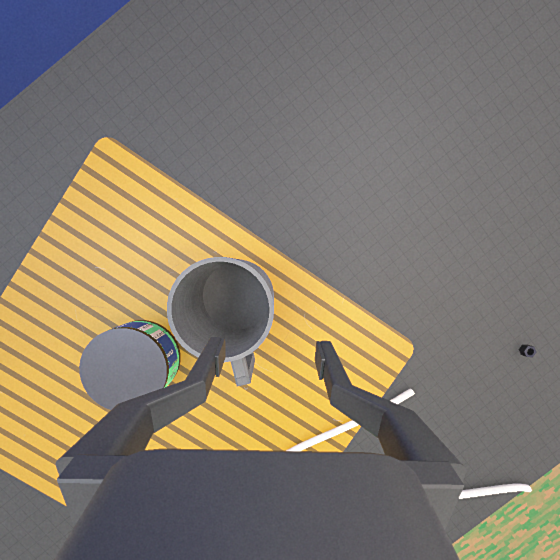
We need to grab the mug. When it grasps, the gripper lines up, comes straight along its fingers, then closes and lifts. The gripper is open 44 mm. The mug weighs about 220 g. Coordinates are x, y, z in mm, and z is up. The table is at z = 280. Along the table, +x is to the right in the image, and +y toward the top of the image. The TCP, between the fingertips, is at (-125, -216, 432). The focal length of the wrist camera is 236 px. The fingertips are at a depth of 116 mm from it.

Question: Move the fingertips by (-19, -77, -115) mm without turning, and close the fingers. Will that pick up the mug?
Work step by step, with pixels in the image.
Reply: Open fingertips: (231, 382) and (275, 384)
Their height above the table: 37 mm
Way in: clear.
Between the pads: nothing. They close 9 mm to the side of it.
Answer: No.
